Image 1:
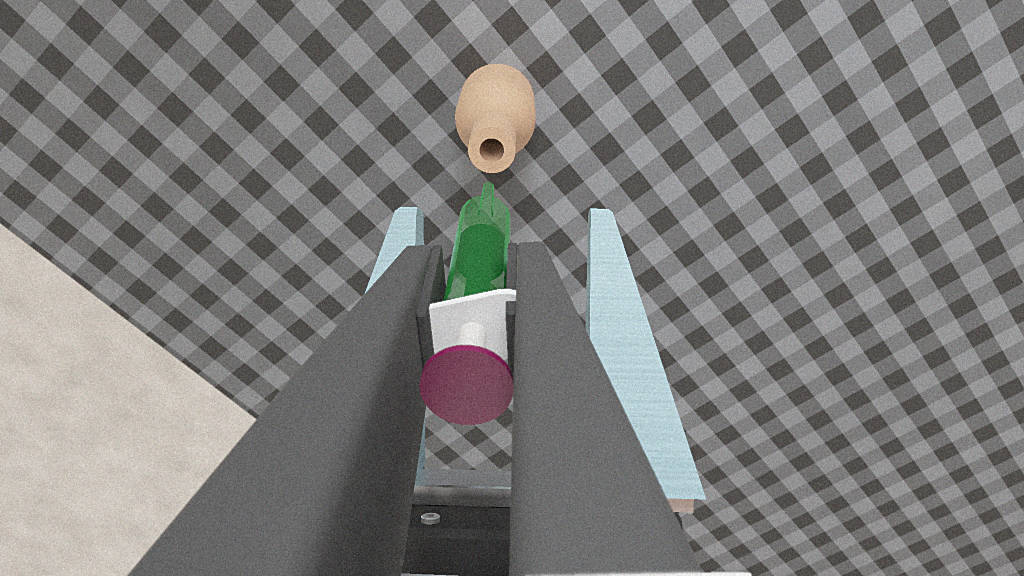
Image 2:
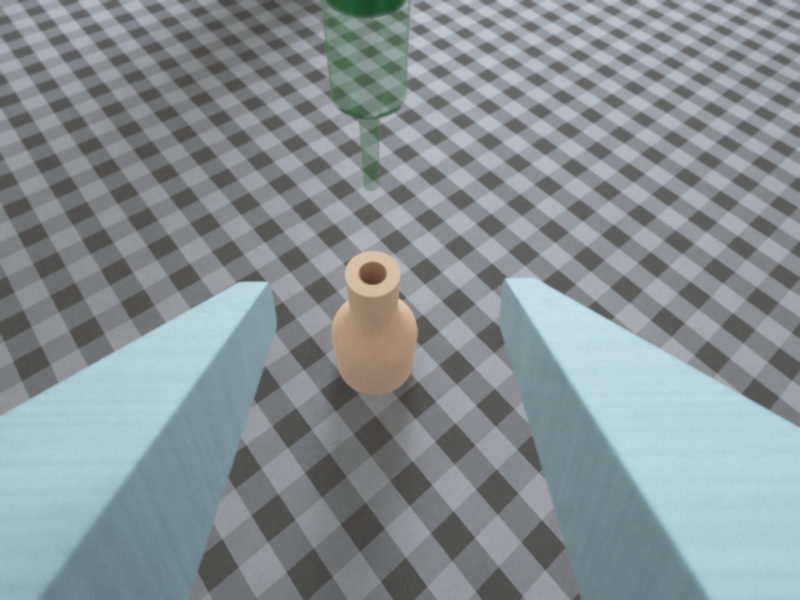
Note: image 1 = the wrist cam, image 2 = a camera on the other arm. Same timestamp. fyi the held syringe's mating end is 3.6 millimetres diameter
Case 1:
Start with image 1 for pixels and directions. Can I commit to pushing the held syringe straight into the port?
Yes. It's lined up and straight, so slide it straight in.

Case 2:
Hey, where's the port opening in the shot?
(491, 150)

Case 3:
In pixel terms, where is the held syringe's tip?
(488, 187)

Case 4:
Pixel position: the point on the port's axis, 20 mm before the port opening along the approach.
(488, 174)

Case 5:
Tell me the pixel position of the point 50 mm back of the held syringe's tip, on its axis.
(478, 283)

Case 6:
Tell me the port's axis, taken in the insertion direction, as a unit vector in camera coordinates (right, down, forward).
[0.01, -0.51, 0.86]

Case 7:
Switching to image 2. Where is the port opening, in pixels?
(372, 273)

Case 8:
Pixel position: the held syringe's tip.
(371, 186)

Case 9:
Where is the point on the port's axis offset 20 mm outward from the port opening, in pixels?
(370, 220)

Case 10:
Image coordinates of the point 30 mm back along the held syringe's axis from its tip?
(366, 28)

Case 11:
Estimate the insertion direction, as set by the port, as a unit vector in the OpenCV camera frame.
[-0.03, 0.51, 0.86]

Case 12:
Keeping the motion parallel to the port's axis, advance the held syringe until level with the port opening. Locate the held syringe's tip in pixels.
(373, 272)

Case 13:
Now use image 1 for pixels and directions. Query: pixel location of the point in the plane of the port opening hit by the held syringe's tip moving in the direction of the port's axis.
(492, 149)
